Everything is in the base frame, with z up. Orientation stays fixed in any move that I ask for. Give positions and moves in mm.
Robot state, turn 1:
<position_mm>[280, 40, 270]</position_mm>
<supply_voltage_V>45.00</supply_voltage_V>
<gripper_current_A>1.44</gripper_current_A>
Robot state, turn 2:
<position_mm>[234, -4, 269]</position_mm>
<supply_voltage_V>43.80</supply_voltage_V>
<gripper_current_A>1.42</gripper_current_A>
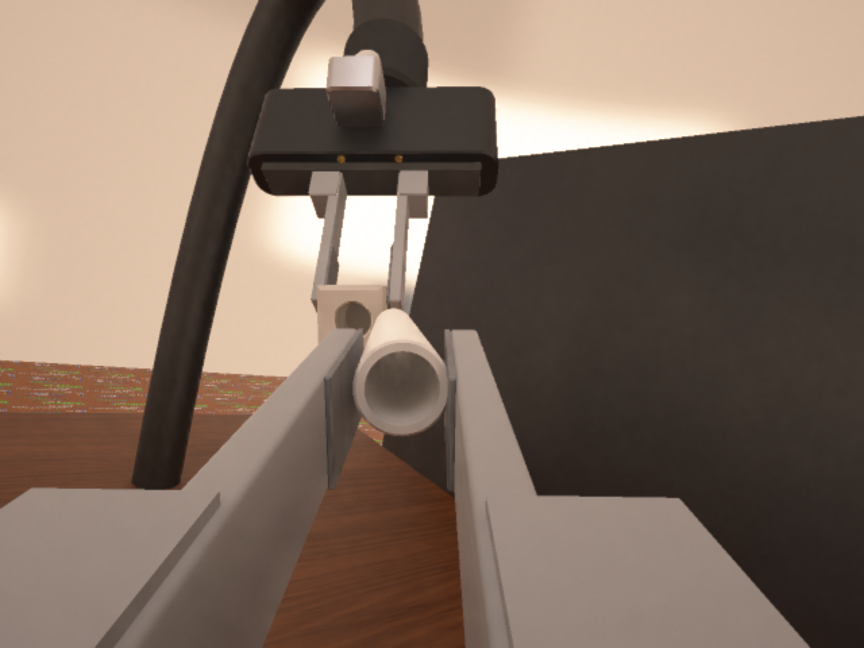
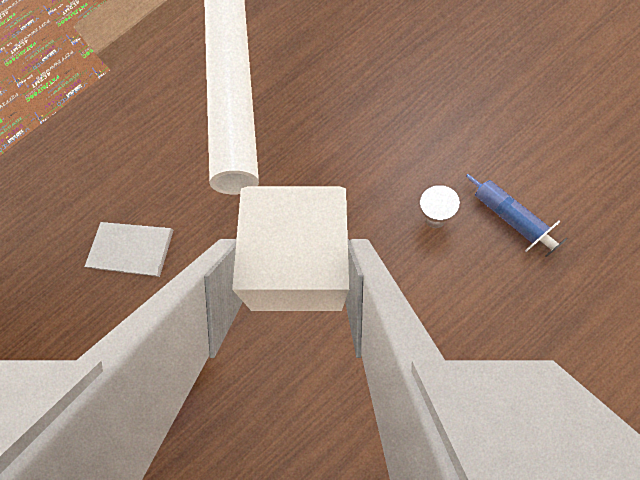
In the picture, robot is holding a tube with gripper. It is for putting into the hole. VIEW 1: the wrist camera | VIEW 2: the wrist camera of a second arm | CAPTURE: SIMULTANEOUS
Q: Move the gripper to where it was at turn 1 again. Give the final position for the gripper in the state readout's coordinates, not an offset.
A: [280, 40, 270]
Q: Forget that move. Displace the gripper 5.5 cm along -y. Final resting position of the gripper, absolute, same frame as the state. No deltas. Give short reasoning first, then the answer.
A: Now at [234, -4, 269]
Move by [0, -55, 0]
x: 234 + 0 = 234
y: -4 - 55 = -59
z: 269 + 0 = 269
Answer: [234, -59, 269]
